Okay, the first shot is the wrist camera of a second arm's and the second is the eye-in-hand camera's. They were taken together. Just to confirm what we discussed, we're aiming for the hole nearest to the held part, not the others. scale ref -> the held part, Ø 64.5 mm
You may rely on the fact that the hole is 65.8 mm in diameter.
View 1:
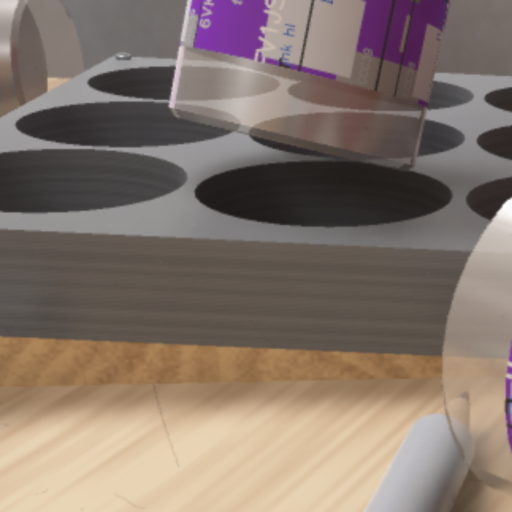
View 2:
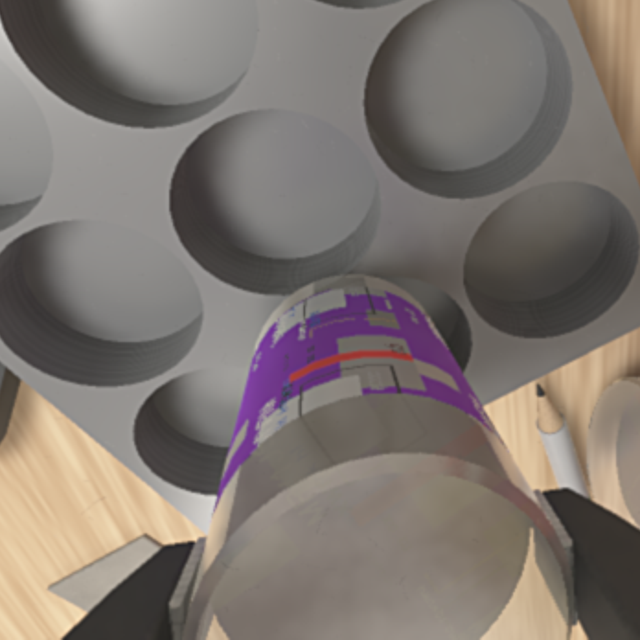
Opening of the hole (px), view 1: [325, 191]
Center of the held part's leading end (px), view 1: [293, 144]
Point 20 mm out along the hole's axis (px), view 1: [324, 113]
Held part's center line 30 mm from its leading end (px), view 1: [315, 29]
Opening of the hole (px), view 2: [385, 352]
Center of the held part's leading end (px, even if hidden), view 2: [348, 363]
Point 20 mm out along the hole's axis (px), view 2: [390, 390]
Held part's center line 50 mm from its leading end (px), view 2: [359, 437]
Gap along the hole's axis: 9 mm
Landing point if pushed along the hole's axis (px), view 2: [347, 345]
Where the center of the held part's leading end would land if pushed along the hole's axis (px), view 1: [294, 179]
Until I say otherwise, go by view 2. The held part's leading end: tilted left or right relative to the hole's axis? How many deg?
Left, 3°
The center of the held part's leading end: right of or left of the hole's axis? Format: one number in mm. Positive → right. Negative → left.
-13
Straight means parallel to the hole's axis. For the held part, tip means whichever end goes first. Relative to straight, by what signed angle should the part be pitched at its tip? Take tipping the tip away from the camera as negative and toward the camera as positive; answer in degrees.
+17°
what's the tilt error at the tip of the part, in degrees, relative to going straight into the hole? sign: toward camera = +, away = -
-17°
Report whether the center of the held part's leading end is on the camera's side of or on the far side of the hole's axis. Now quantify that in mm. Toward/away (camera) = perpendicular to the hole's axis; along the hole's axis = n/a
Camera's side, 5 mm
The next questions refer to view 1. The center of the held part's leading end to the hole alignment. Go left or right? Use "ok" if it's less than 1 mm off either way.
Right
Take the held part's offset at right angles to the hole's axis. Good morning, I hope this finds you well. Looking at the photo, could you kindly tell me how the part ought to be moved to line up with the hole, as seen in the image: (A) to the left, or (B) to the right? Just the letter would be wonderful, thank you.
B
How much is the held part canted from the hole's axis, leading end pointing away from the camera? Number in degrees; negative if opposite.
-13
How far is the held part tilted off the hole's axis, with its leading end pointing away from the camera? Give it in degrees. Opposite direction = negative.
-13
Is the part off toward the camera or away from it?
away
